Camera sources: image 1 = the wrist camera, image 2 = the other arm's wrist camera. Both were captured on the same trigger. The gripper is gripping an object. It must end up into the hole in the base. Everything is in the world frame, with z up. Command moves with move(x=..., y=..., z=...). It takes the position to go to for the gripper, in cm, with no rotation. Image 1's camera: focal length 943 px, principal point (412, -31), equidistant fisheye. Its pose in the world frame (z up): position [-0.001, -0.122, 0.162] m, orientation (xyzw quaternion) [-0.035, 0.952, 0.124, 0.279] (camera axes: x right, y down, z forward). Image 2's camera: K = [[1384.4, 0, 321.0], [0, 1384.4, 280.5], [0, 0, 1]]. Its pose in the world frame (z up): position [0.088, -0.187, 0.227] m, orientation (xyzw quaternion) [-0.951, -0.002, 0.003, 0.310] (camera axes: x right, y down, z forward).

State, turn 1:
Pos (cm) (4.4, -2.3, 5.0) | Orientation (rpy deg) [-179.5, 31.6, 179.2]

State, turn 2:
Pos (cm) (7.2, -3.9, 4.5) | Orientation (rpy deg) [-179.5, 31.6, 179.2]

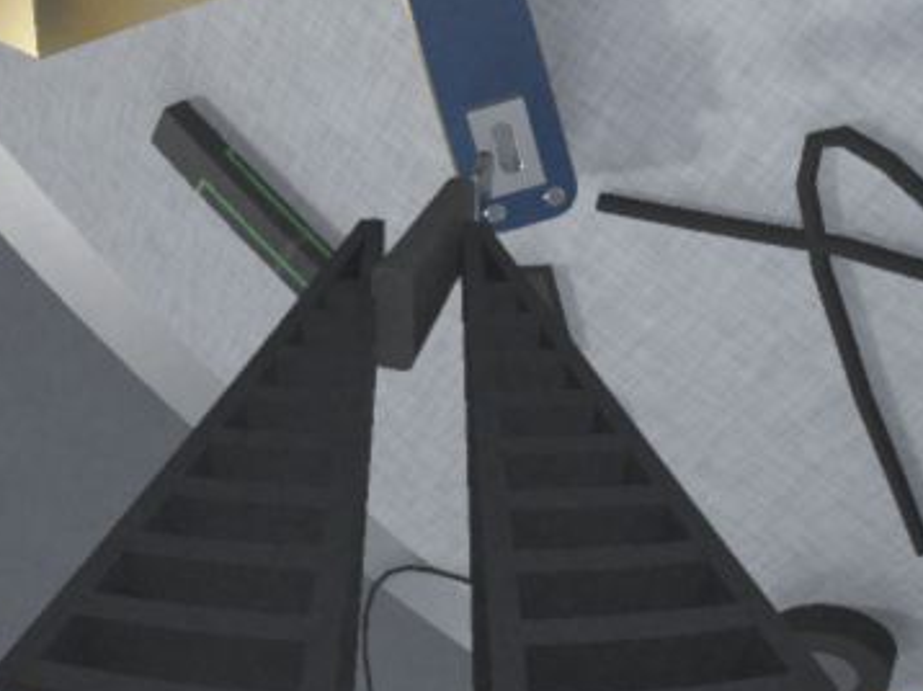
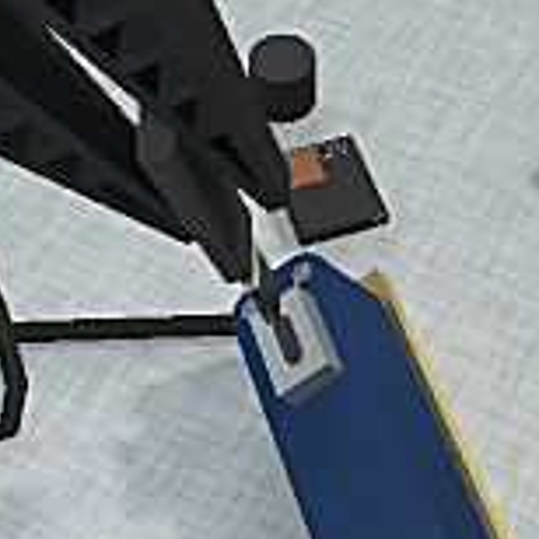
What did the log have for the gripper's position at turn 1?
(4.4, -2.3, 5.0)
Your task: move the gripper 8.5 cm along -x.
move(x=-1.3, y=-3.9, z=4.5)
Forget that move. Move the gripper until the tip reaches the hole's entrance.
move(x=7.4, y=-3.8, z=3.2)
